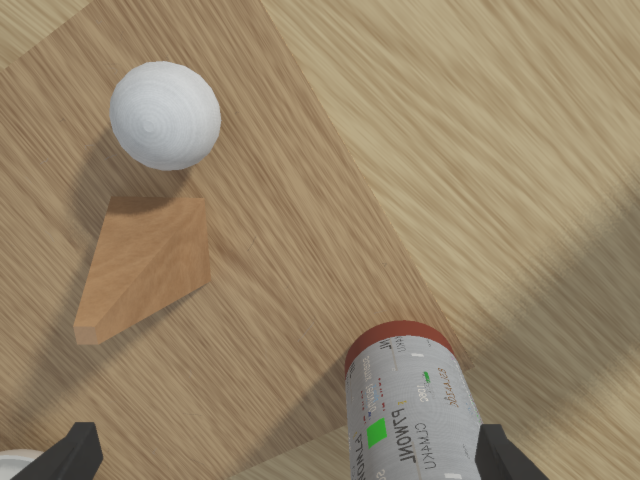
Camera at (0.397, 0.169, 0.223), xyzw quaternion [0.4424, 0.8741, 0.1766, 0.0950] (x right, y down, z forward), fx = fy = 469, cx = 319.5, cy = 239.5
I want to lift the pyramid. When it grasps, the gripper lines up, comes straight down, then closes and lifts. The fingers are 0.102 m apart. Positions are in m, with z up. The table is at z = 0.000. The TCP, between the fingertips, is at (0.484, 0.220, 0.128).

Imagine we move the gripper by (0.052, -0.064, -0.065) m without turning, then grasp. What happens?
It's held firmly, and lifts cleanly.

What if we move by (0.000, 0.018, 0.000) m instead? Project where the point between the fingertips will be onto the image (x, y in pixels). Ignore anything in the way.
(339, 469)

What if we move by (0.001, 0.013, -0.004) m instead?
(324, 453)
